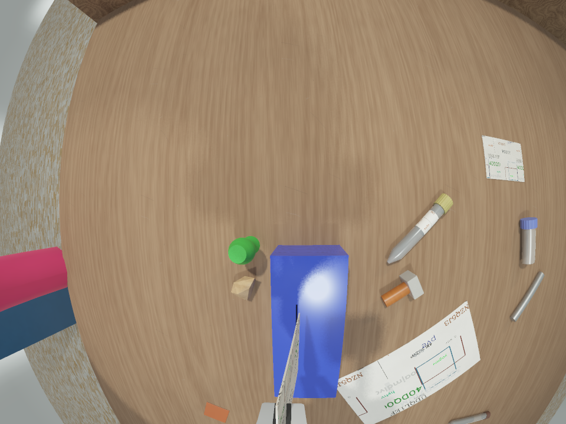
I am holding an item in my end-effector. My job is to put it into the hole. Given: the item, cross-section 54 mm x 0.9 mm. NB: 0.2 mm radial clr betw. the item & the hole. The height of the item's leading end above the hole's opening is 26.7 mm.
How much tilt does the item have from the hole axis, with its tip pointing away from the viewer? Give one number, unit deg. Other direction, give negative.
-1.5

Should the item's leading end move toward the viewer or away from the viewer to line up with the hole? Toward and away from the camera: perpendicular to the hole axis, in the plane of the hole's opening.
Away

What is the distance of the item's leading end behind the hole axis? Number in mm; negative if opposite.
-6.2

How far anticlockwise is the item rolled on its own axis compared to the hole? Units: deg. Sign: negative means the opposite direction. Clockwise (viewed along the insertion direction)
-0.9

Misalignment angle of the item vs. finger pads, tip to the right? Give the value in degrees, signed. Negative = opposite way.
7.0

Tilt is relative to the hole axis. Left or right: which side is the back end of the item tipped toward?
Left

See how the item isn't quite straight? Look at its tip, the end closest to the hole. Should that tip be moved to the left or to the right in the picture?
Left
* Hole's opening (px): (296, 332)
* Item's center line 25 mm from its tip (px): (294, 364)
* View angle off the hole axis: 30.8°
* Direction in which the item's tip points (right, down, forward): [0.16, -0.04, 0.99]
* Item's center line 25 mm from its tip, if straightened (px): (296, 363)
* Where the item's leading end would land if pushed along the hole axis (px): (299, 327)
